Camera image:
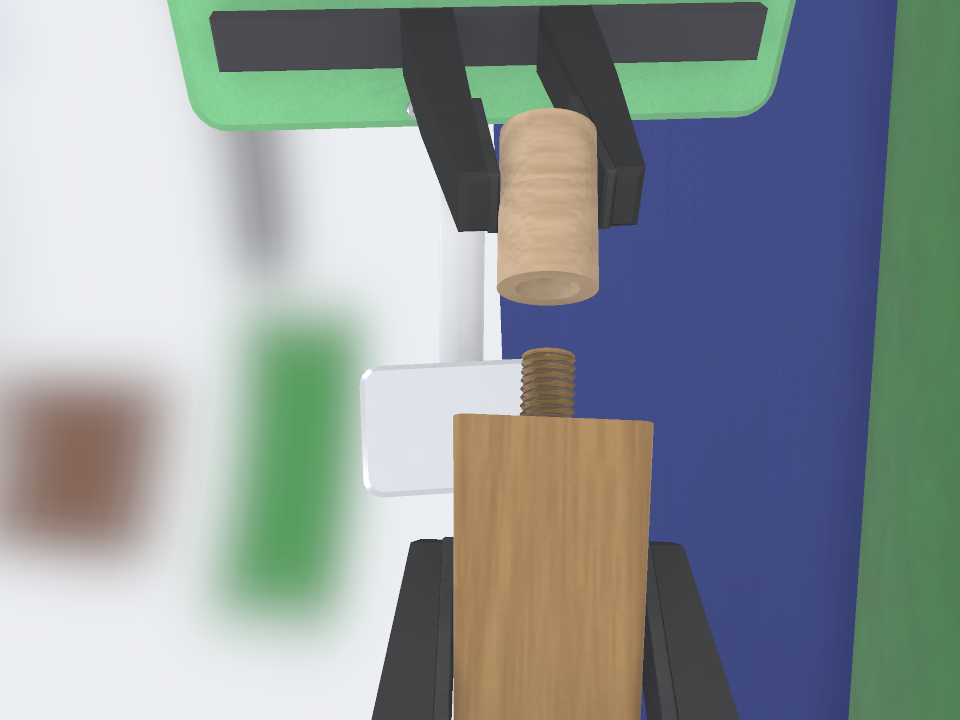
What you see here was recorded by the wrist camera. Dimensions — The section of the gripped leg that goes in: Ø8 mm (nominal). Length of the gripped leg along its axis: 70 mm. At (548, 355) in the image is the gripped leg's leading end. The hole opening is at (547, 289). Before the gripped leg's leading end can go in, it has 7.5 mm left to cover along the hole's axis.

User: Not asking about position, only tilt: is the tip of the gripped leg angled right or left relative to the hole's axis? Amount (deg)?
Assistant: 1° right

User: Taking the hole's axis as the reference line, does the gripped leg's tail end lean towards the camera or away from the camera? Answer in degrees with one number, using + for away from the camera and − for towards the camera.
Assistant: -2

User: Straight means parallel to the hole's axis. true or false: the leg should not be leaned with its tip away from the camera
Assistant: true

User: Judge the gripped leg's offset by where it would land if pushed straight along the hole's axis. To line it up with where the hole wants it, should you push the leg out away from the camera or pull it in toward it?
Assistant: Pull in
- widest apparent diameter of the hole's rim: 64 px
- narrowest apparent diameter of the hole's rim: 22 px
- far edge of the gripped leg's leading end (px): (548, 363)
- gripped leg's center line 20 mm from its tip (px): (545, 493)
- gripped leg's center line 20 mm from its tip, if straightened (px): (548, 494)
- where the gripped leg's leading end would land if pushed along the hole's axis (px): (548, 306)
